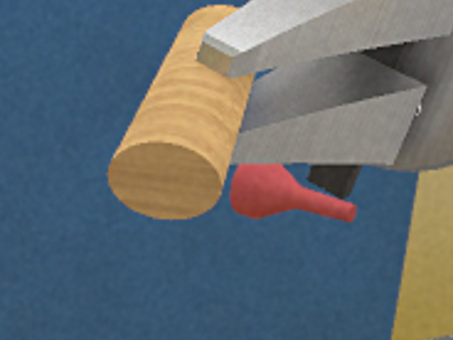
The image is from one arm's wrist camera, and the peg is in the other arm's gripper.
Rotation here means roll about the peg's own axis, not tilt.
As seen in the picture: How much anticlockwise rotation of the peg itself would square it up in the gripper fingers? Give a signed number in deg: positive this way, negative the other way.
-12
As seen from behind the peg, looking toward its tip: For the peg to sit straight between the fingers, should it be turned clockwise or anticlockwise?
Anticlockwise
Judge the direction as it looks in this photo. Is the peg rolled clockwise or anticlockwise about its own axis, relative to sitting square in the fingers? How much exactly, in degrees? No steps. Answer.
Anticlockwise, 12°
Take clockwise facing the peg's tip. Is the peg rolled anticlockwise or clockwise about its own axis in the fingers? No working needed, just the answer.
Anticlockwise
